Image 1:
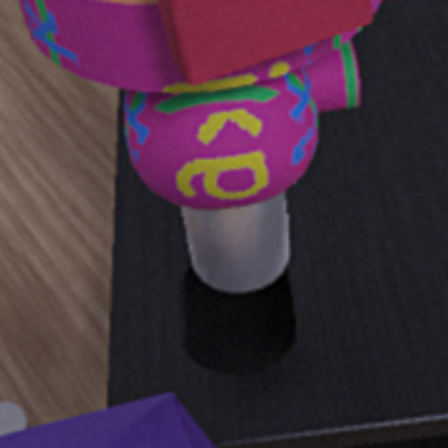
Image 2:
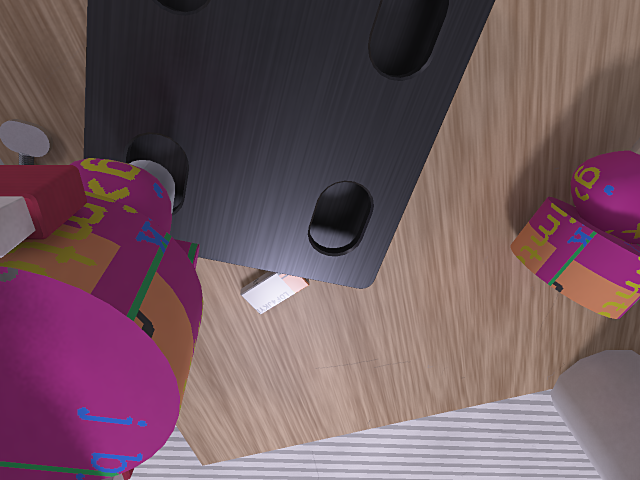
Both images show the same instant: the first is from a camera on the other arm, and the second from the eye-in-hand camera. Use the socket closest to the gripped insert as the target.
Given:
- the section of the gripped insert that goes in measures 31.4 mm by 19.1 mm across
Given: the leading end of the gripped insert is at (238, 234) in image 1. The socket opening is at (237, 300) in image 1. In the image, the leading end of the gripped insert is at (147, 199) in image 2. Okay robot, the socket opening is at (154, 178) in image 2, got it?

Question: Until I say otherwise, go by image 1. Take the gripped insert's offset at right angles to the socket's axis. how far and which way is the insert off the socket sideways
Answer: 2 mm right

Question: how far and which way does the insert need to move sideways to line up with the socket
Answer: 2 mm left

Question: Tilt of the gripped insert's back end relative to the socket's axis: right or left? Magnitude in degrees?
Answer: 0 degrees

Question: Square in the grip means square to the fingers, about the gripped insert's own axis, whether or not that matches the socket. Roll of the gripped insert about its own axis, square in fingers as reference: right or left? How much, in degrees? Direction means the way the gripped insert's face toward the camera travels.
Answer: 16 degrees left
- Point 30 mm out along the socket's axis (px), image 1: (222, 198)
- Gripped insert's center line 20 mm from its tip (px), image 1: (228, 160)
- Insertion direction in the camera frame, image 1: [0.09, 0.77, 0.64]
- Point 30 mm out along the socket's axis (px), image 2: (132, 210)
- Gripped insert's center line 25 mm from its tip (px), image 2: (125, 231)
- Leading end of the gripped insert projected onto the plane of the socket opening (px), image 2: (160, 179)
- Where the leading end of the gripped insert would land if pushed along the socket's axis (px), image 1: (247, 298)
